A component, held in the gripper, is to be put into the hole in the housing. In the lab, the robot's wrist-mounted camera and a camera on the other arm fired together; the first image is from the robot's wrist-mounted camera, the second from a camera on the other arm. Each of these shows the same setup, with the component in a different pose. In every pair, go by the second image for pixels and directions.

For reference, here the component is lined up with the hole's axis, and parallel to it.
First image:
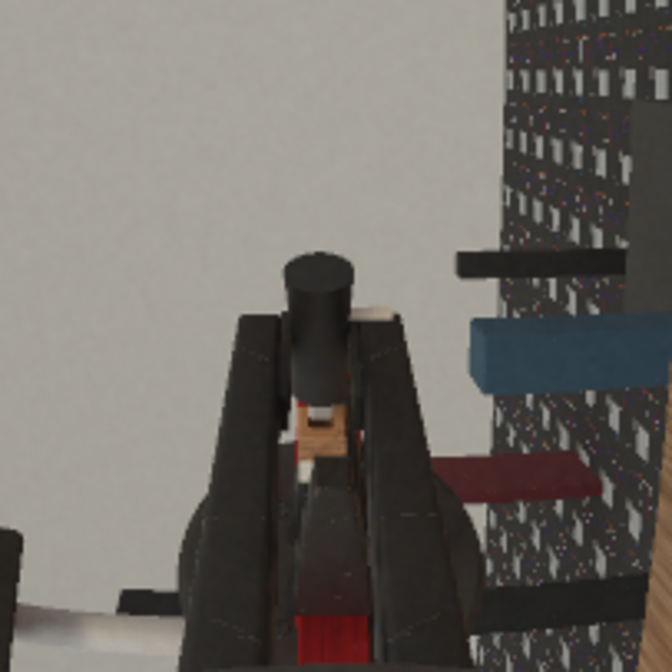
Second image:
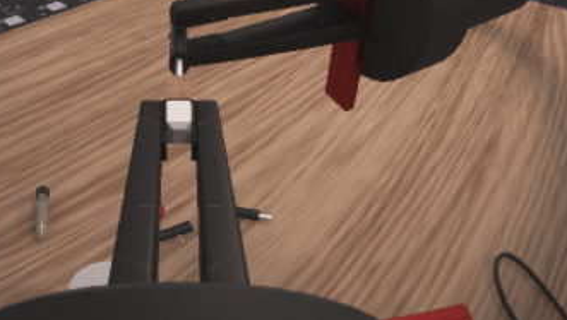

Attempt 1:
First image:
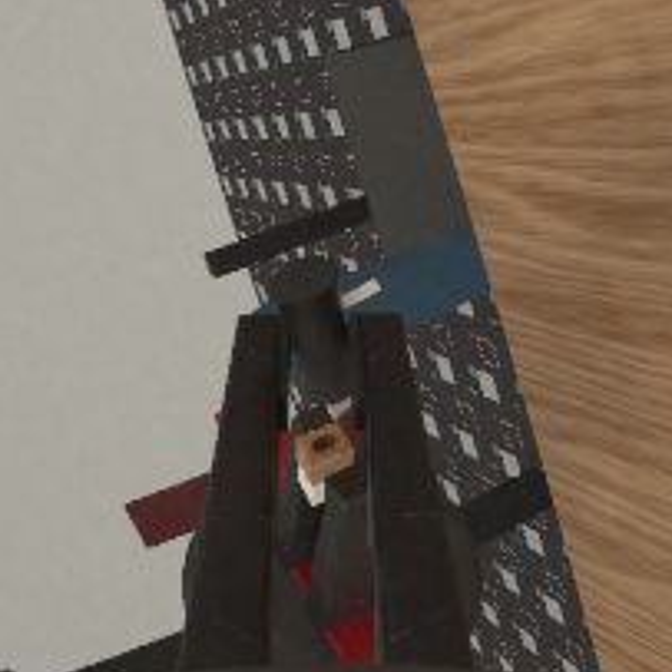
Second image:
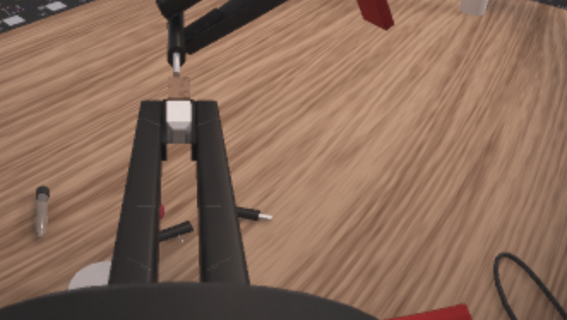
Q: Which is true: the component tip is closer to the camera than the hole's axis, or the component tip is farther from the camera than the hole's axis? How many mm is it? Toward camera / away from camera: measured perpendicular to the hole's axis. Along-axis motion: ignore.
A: farther, 3.6 mm
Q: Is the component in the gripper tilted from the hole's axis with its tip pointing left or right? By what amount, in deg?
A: right, 1°
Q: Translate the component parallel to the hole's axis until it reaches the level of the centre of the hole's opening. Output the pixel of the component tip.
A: (176, 96)
